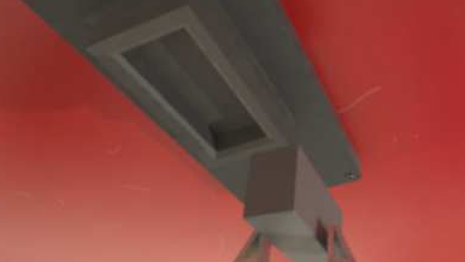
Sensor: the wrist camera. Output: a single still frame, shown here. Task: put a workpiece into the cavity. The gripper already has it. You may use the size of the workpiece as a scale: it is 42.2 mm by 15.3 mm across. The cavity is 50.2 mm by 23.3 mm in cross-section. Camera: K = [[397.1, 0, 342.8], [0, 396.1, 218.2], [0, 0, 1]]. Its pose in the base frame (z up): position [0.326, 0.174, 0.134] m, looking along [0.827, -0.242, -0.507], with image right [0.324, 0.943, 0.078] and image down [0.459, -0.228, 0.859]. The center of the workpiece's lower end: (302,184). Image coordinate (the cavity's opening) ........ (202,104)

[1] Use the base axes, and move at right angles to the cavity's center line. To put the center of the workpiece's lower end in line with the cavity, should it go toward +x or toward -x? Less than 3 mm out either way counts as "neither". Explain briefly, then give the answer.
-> Move to the right ≈ -34.6 mm, along [0.53, 0.85, 0.00]
Move away from the viewer ≈ -4.5 mm, along [0.85, -0.53, 0.00]
x: -34.6 × 0.53 + -4.5 × 0.85 = -22.2 mm
Final answer: -x
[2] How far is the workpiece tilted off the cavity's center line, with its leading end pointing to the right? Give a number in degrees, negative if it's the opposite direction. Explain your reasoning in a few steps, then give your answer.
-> Leading end at (302,184)
20 mm back along its center line: (299,237)
If it were straight, that would be at (303,236)
The difference has a component of 4.2 px to the left
At about 3.16 px/mm, that's 4.2 / 3.16 = 1.3 mm
Its tail end leans asin(1.3 / 20) = 4° that way, so its leading end points to the right
Final answer: +4
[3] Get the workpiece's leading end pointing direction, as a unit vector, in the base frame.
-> [-0.01, 0.09, -1.00]
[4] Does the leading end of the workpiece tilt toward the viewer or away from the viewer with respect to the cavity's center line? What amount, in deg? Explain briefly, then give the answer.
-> Leading end at (302,184)
20 mm back along its center line: (299,237)
If it were straight, that would be at (303,236)
The difference has a component of 1.7 px away from the viewer
At about 1.55 px/mm, that's 1.7 / 1.55 = 1.1 mm
Its tail end leans asin(1.1 / 20) = 3° that way, so its leading end points toward the viewer
Final answer: 3° toward
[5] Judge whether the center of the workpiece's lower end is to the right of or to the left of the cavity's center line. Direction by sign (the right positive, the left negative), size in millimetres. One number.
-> +34.6
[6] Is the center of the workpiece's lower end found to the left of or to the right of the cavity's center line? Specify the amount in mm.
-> 34.6 mm right
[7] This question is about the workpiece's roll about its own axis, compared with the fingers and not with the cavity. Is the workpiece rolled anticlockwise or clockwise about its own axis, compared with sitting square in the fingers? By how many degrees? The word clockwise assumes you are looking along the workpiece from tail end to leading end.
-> 18° anticlockwise
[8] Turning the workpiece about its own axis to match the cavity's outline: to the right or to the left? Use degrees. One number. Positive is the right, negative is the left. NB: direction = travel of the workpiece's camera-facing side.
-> -1
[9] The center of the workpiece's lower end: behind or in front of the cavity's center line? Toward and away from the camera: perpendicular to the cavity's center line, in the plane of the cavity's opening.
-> behind
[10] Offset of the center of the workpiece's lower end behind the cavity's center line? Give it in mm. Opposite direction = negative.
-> +4.5
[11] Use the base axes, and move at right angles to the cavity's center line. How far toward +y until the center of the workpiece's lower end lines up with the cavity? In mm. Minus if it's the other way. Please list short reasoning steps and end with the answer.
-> Move to the right ≈ -34.6 mm, along [0.53, 0.85, 0.00]
Move away from the viewer ≈ -4.5 mm, along [0.85, -0.53, 0.00]
y: -34.6 × 0.85 + -4.5 × -0.53 = -27.0 mm
Final answer: -27.0
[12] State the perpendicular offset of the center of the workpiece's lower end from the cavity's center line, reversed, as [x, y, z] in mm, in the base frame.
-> [-22.2, -27.0, 0.0]
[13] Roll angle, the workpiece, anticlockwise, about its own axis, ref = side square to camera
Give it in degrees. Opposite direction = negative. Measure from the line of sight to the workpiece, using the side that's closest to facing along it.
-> +25
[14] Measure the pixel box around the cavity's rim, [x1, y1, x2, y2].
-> [118, 31, 267, 155]
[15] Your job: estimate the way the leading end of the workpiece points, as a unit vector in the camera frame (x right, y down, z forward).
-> [0.00, -0.88, 0.47]
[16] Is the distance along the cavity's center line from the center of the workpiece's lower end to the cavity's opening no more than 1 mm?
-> no
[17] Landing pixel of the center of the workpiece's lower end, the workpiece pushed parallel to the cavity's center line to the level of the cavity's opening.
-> (300,123)
